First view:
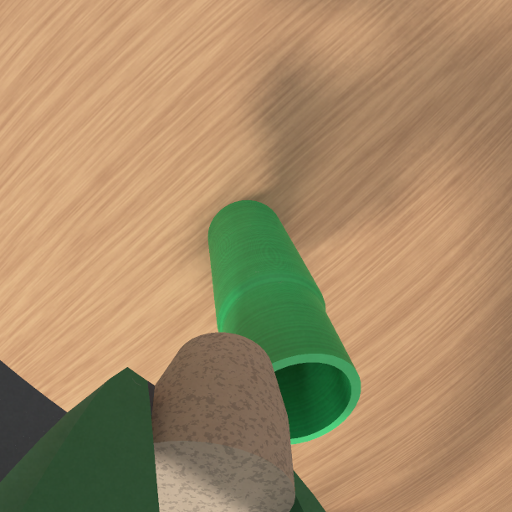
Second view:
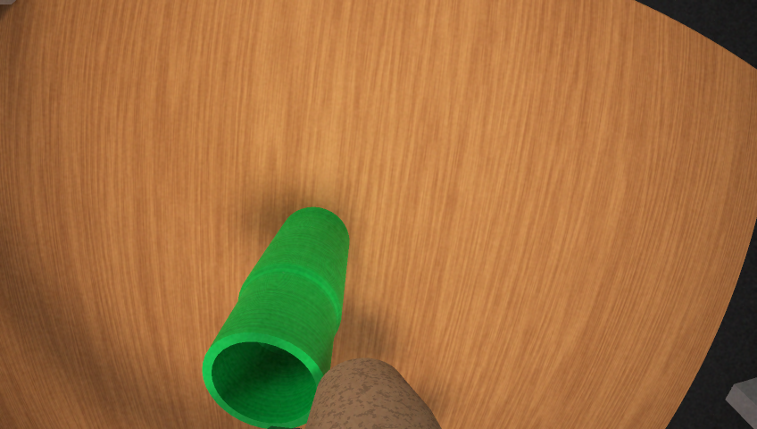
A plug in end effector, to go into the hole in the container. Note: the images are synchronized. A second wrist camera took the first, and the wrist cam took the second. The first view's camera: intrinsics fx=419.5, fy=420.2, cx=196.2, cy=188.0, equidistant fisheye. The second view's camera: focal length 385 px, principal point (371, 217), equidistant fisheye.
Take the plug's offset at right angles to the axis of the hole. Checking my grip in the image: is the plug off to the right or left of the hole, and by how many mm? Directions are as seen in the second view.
Right, 27.4 mm
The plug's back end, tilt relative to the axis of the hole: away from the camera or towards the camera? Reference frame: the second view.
Towards
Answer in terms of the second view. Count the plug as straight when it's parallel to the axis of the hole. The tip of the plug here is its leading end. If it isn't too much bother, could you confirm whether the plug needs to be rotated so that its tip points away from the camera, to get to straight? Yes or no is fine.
No
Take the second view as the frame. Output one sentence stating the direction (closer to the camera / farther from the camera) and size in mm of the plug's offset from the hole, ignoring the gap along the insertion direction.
The plug is 7.0 mm closer to the camera.
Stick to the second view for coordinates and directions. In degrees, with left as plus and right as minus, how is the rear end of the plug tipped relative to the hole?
-6°
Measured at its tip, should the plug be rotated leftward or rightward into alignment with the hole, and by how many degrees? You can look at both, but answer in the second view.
Rightward, 6°
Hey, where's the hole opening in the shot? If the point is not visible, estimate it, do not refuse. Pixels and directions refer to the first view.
(298, 404)
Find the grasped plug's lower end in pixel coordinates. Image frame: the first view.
(222, 372)
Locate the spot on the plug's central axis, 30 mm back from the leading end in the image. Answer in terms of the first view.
(206, 467)
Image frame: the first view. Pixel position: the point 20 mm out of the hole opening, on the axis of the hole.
(314, 457)
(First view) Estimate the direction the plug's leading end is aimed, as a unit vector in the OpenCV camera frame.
[0.15, -0.26, 0.95]
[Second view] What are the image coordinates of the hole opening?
(262, 386)
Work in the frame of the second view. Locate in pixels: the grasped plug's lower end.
(361, 395)
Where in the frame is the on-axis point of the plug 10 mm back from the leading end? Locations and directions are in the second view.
(366, 418)
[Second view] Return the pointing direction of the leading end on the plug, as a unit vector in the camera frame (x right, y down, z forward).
[-0.14, -0.17, 0.97]
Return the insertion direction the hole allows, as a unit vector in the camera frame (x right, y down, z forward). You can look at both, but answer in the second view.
[-0.02, -0.27, 0.96]
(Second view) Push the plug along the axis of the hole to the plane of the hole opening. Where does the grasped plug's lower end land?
(361, 386)
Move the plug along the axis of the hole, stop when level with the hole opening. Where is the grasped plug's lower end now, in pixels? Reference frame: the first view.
(221, 362)
